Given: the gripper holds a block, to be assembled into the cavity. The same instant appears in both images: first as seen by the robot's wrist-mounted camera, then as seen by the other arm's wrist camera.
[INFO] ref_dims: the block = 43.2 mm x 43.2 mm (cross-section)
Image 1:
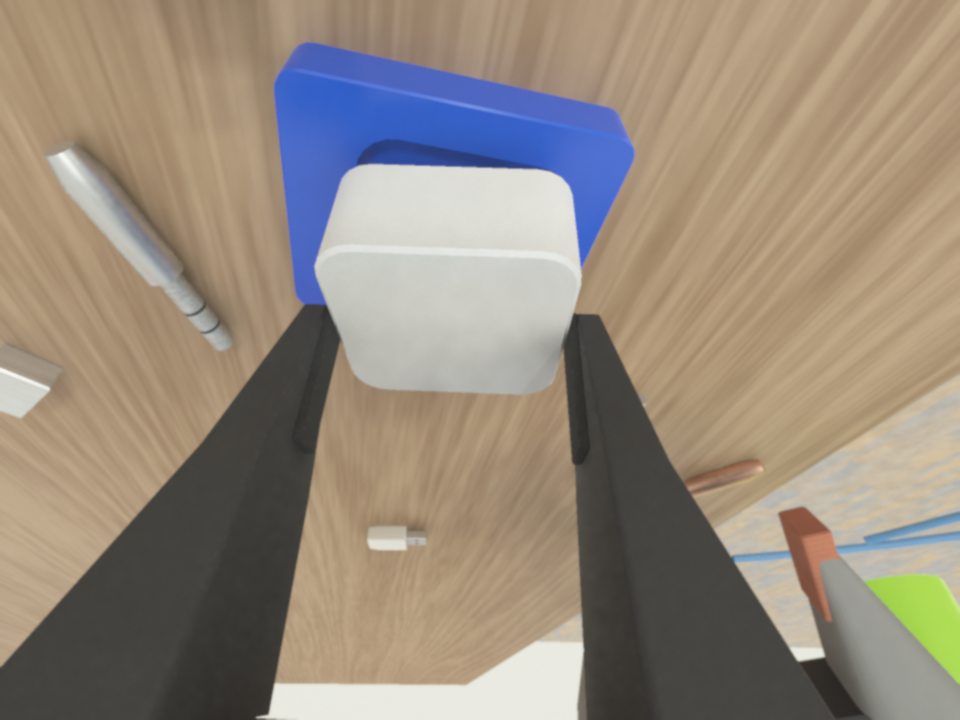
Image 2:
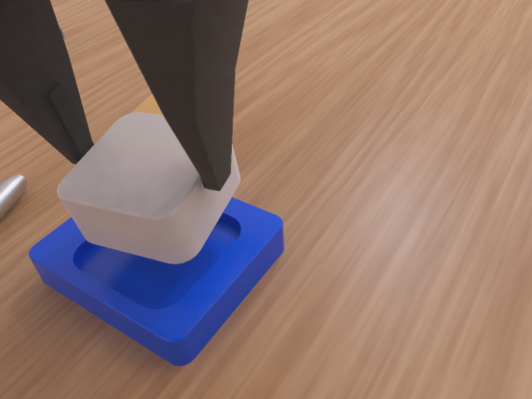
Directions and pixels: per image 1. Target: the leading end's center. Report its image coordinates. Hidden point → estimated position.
[457, 254]

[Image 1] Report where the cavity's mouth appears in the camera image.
[453, 244]

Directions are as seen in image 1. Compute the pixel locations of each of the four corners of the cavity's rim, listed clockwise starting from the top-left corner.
[355, 131], [579, 174], [520, 323], [353, 300]

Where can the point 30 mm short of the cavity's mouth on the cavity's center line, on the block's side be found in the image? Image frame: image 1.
[450, 339]

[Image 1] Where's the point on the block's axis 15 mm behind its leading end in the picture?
[452, 310]

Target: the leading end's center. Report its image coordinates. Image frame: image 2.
[164, 205]

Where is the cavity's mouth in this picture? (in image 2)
[158, 241]

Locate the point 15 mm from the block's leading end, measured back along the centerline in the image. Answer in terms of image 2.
[150, 173]

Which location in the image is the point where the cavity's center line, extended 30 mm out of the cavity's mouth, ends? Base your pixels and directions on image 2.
[138, 173]

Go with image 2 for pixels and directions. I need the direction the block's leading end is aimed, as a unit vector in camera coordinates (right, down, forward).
[0.15, 0.69, 0.71]

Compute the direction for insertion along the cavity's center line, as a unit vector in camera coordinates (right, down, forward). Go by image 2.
[0.06, 0.75, 0.66]

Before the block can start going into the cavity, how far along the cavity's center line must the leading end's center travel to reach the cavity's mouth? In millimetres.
11.7 mm

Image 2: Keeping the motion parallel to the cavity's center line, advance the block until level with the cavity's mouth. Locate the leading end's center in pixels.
[171, 230]

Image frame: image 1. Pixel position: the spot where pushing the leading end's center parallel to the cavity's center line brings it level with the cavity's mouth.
[458, 222]

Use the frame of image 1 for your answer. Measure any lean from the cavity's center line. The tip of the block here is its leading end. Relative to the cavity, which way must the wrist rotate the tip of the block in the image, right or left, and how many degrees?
Left, 3 degrees

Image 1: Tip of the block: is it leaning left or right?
Right.

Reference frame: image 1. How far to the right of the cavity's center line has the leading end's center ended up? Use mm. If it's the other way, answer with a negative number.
+1.1

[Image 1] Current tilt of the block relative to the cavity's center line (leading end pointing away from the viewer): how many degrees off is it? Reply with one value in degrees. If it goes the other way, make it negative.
-6

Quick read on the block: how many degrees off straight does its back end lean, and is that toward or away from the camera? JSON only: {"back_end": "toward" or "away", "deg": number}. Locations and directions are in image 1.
{"back_end": "away", "deg": 6}

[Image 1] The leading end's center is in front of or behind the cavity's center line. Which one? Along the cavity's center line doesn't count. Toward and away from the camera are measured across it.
in front

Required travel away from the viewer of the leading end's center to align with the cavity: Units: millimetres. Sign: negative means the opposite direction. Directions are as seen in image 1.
+6.4

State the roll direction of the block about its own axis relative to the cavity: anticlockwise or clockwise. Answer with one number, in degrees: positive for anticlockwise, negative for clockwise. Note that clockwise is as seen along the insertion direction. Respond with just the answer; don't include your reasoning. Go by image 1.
+11

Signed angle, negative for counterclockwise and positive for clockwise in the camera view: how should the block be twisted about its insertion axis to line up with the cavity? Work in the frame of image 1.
11°

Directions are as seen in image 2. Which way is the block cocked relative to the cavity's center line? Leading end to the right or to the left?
right

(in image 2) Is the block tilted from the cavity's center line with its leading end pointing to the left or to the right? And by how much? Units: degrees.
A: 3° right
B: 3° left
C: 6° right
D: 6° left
C

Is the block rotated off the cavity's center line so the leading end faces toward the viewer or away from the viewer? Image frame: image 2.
away
